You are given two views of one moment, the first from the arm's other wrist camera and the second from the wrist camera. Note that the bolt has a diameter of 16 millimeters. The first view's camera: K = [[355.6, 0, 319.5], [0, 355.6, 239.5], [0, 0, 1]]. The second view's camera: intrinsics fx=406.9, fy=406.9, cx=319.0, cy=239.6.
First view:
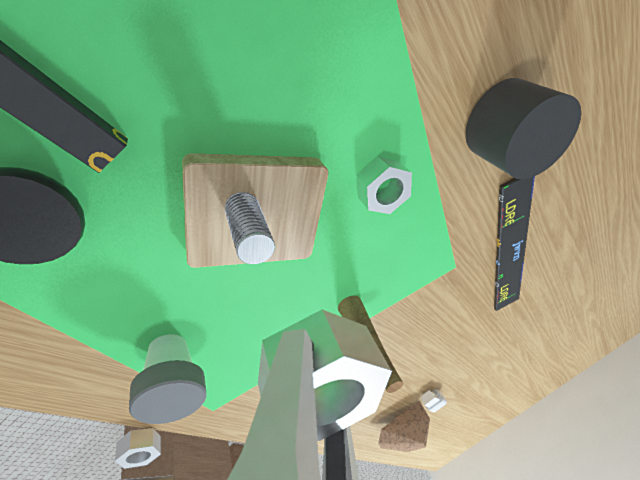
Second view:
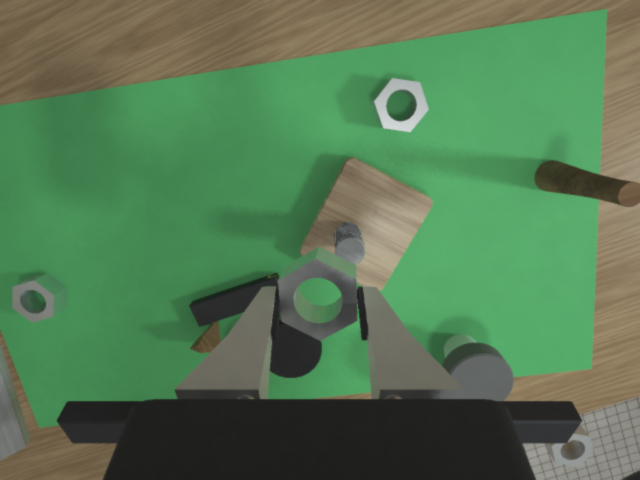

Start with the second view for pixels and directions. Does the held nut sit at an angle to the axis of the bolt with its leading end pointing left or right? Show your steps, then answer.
Leading end at [321, 285]
10 mm back along its center line: [318, 296]
If it were straight, that would be at [320, 296]
The difference has a component of 1.9 px left
At about 2.95 px/mm, that's 1.9 / 2.95 = 0.6 mm
Its rear end leans asin(0.6 / 10) = 3° that way, so its leading end points right
So: Right
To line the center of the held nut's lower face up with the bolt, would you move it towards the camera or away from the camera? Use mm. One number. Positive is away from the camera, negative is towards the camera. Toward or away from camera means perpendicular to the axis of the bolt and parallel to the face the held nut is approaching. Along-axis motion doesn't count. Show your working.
The second view: leading end at [321, 285], bolt at [350, 251]
The first view: leading end at [311, 353], bolt at [256, 249]
Let g be the gap along the axis, d the offset away from the second view's camera, and s the offset to the right in the second view
s ≈ -13.1 mm
In the second view it looks 10.3 mm out along the axis: 0.3 g + 0.95 d + 0.1 s = 10.3
In the first view it looks 28.2 mm out along the axis: 0.64 g + 0.16 d + 0.75 s = 28.2
Solving: g = 61.2 mm, d = -7.1 mm
So: 7.1
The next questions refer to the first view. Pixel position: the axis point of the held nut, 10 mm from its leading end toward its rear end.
[325, 388]
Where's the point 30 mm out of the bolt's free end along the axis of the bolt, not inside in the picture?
[274, 304]
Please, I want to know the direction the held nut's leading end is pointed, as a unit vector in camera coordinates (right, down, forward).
[-0.31, -0.54, 0.78]
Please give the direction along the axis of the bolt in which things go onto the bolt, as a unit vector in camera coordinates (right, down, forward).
[-0.34, -0.58, 0.74]
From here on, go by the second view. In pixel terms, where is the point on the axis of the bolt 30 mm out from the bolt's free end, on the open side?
[353, 272]
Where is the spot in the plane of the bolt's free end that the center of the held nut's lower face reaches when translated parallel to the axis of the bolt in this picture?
[323, 239]
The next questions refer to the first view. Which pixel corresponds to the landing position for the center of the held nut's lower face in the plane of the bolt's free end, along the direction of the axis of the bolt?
[258, 217]
